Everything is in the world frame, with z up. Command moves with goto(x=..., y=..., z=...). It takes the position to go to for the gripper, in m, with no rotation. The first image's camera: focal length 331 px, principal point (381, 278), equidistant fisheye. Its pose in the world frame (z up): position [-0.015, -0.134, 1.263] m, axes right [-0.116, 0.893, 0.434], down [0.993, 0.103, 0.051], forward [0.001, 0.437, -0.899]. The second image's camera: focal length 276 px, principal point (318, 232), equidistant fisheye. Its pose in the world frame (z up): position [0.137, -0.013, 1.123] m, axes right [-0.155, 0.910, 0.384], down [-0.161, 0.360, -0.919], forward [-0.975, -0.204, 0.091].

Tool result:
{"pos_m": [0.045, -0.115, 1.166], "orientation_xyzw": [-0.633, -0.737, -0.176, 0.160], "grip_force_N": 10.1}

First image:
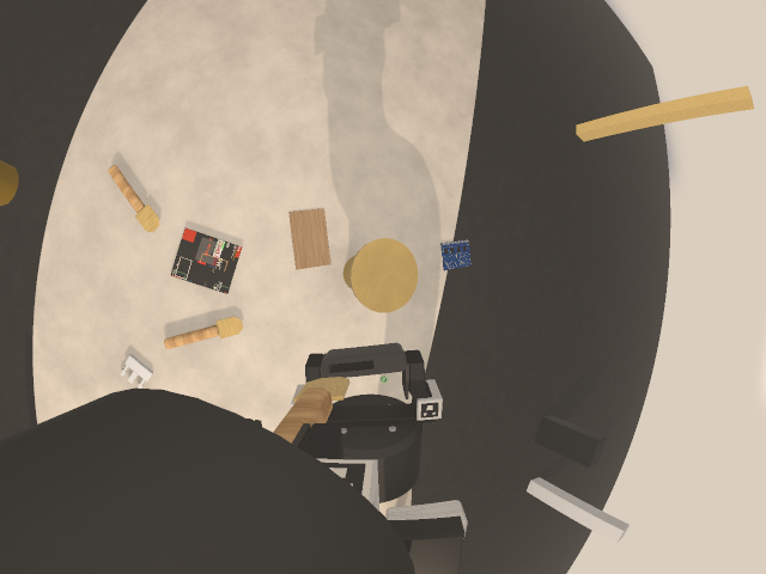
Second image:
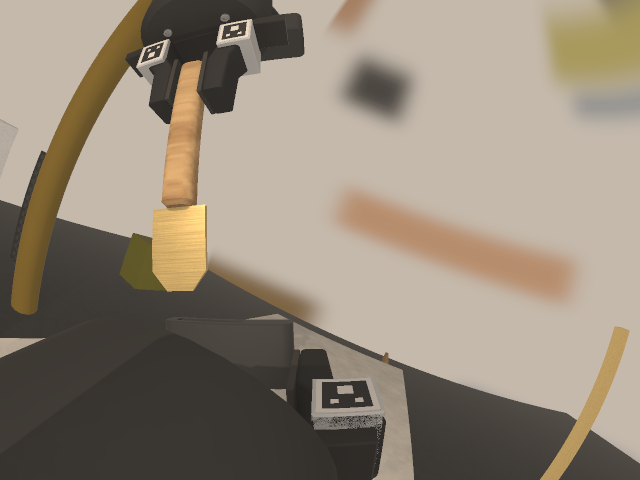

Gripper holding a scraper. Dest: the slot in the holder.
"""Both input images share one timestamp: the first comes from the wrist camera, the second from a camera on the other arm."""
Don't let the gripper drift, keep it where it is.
goto(x=0.045, y=-0.115, z=1.166)
